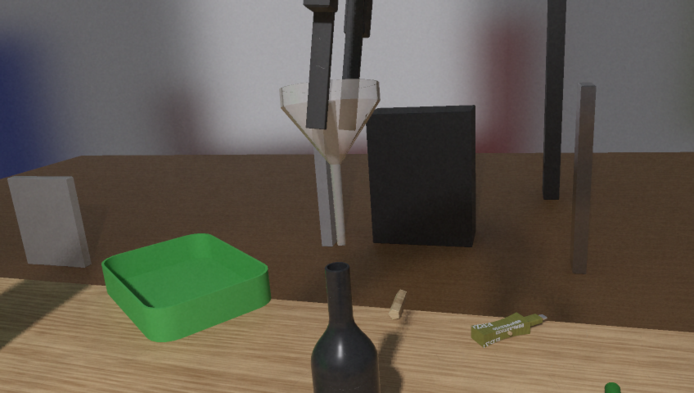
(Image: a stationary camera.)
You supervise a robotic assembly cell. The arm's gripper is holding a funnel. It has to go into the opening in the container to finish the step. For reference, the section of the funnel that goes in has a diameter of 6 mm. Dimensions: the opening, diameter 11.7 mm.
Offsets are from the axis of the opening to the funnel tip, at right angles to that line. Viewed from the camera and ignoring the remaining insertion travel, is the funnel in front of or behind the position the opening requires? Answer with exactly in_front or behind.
in_front

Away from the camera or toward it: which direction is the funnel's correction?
Away from the camera.

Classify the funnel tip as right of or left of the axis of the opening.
right

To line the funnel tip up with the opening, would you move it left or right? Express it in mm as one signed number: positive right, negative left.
-3.7

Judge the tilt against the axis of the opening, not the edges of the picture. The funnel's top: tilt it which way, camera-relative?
Toward the camera.

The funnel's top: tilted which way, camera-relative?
Away from the camera.

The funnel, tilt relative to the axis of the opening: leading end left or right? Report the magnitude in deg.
0 deg
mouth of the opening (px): (337, 266)
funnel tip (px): (341, 244)
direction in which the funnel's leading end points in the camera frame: [0.08, 0.99, 0.08]
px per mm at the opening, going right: 1.7
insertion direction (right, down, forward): [0.07, 0.96, 0.27]
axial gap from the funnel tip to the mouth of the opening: 15.3 mm
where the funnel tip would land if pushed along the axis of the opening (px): (343, 269)
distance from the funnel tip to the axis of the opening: 6.2 mm
